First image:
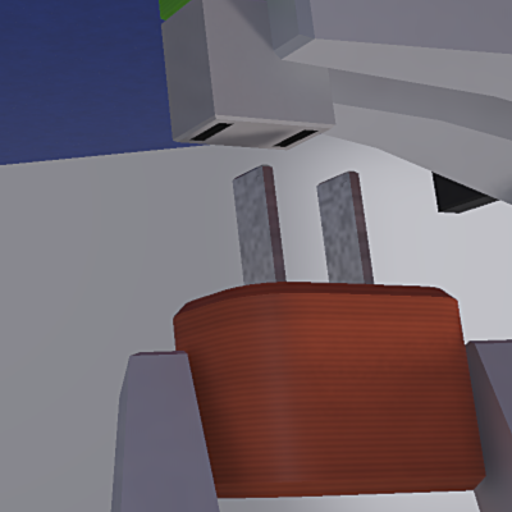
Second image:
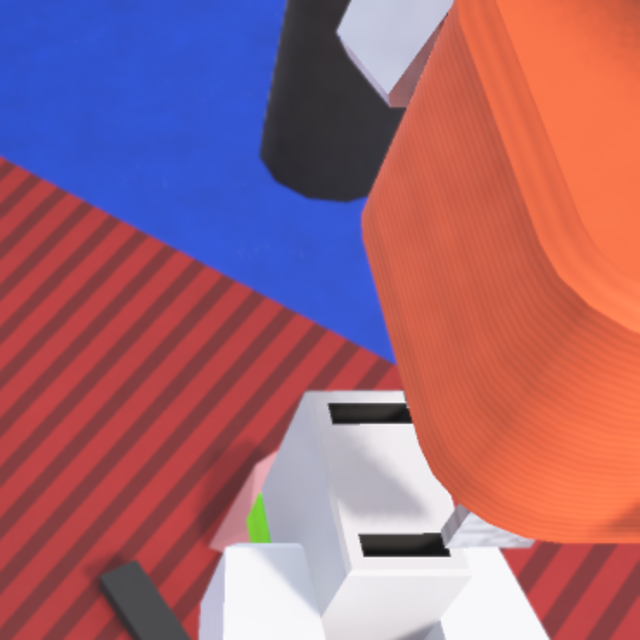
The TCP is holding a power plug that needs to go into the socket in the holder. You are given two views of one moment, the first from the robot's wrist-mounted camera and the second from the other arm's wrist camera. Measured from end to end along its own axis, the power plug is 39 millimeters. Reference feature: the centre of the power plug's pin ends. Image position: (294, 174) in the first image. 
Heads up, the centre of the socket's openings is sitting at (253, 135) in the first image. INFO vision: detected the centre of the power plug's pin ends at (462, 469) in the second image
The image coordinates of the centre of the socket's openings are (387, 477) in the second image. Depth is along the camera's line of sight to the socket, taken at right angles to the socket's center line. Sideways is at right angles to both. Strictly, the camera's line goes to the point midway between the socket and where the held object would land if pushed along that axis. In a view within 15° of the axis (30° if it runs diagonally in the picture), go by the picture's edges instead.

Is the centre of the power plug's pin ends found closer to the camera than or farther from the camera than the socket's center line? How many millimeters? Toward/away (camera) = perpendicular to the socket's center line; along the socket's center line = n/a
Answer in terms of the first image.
Closer, 0.8 mm
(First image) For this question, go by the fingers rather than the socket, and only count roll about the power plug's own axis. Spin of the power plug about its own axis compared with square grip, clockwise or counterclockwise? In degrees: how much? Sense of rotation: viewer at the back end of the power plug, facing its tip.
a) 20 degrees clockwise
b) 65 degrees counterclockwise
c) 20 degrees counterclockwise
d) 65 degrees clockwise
a
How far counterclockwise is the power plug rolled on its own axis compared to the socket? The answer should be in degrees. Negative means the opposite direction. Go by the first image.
0
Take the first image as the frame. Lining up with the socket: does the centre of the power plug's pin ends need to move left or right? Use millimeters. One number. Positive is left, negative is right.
4.4
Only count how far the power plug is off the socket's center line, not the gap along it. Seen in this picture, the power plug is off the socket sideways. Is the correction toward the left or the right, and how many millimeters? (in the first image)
Toward the left, 4.4 mm
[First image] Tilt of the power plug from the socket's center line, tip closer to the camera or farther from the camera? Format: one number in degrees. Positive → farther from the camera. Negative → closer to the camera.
0
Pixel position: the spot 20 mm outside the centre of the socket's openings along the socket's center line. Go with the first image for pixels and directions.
(271, 286)
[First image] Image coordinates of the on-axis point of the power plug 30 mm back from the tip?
(325, 414)
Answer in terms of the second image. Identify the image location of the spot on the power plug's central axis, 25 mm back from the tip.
(597, 265)
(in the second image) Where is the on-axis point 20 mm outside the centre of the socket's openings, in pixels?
(472, 333)
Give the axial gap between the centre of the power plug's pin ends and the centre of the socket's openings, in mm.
6.1 mm
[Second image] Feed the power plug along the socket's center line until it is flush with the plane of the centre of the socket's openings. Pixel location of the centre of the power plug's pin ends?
(436, 508)
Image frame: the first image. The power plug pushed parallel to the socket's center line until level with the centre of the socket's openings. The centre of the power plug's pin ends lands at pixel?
(288, 128)
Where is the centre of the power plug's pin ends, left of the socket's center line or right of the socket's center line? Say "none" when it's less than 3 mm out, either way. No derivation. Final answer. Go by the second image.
Right
